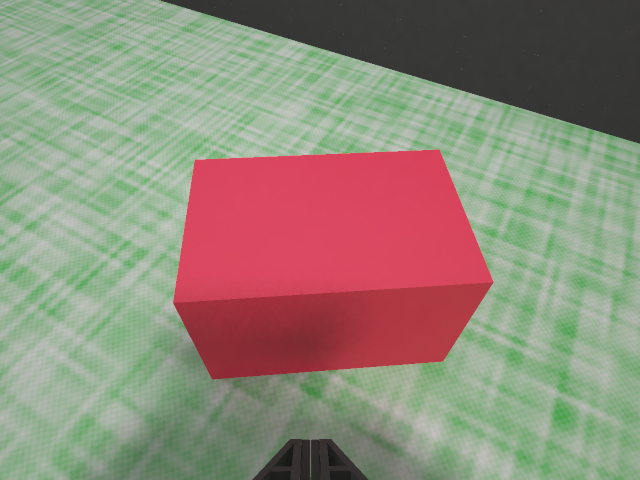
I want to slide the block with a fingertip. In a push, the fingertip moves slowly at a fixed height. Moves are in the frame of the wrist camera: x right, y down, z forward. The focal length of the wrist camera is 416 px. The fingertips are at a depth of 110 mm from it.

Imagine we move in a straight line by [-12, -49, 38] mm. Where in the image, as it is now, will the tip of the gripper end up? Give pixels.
[280, 259]

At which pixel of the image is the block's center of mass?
[324, 265]

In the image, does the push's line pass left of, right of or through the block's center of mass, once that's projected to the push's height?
Left of it

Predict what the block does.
It slides, and turns clockwise by about 25° (seen from above).
